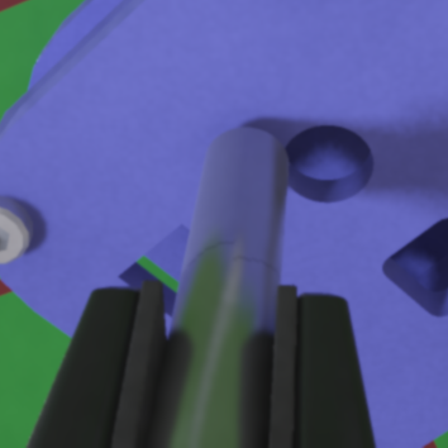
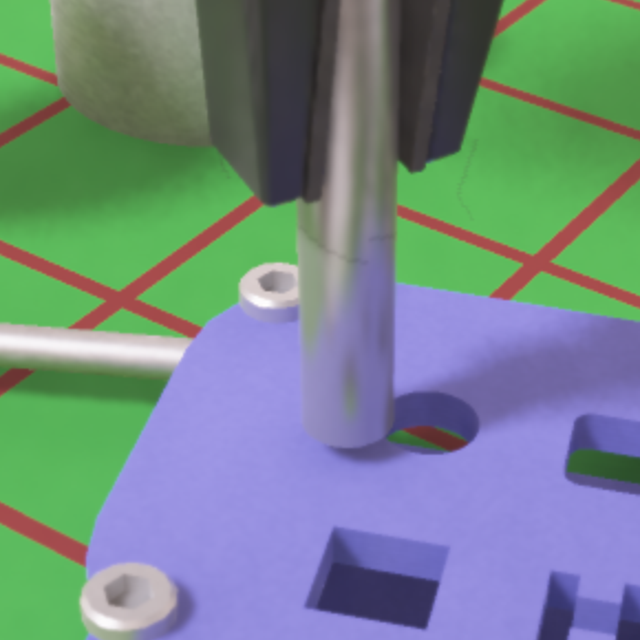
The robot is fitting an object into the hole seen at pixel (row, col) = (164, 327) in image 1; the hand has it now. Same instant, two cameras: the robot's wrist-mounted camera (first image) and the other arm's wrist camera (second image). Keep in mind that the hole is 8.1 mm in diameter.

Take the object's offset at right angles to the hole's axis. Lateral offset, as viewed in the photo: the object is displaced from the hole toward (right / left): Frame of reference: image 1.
Left

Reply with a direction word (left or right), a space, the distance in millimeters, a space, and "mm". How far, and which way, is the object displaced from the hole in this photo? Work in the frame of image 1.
left 7 mm

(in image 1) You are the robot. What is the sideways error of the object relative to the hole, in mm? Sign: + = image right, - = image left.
-7 mm

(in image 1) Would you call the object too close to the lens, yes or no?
Yes

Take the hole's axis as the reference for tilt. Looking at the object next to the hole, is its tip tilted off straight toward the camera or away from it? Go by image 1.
Its tip is tilted off away from the camera.

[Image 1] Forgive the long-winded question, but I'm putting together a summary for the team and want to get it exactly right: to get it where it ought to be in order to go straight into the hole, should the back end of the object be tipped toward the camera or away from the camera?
Away

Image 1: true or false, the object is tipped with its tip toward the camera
false
